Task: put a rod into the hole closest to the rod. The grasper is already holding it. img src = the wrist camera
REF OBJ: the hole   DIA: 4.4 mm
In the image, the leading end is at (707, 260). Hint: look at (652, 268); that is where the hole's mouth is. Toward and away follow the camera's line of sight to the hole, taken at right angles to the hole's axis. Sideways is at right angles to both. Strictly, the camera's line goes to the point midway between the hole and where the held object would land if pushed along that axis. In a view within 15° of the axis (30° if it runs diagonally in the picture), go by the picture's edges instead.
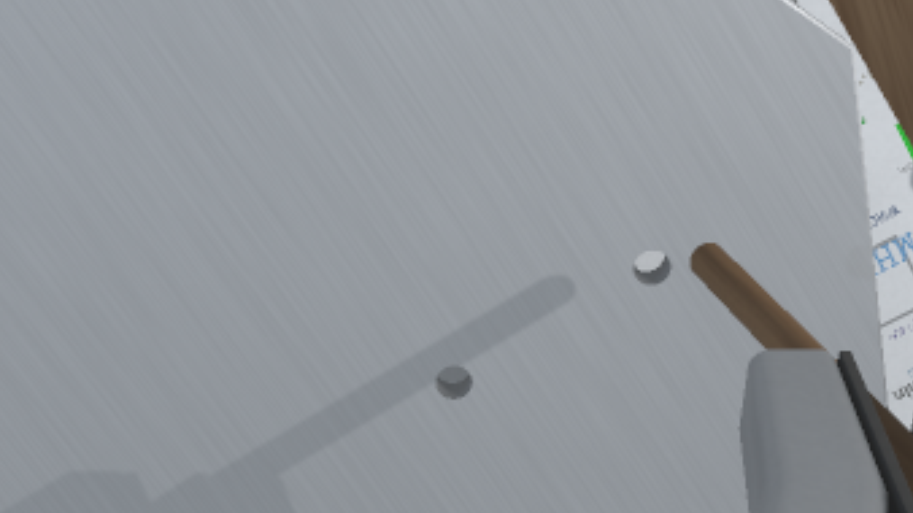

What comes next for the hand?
Swing the rod's rear end 9 degrees left and 5 degrees toward the camera, pivoting on its leading end. Shift the rod 6.0 mm left and 3.4 mm away from the camera. Then slide it straight in.
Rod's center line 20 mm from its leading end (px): (783, 337)
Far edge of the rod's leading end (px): (714, 275)
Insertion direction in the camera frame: [0.00, -0.30, 0.96]
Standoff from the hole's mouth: 11.5 mm
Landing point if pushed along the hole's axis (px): (687, 222)
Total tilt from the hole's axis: 10 degrees
